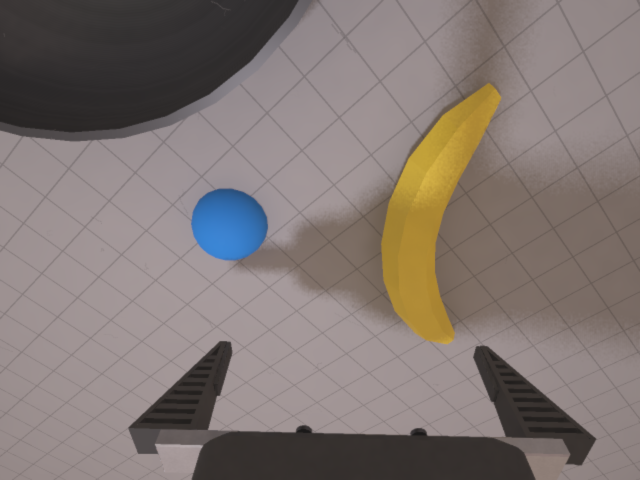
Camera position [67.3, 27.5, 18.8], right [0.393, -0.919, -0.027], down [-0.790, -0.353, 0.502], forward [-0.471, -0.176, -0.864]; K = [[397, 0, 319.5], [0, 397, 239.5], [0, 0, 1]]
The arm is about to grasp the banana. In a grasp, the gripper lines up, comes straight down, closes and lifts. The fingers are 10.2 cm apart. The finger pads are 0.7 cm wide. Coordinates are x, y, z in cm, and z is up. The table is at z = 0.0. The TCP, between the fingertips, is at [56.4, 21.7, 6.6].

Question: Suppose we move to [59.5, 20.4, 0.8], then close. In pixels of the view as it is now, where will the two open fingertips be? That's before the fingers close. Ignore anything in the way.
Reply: [297, 232] and [496, 234]

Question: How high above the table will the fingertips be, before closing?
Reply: 0.8 cm

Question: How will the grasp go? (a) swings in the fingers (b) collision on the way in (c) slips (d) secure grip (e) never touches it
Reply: d
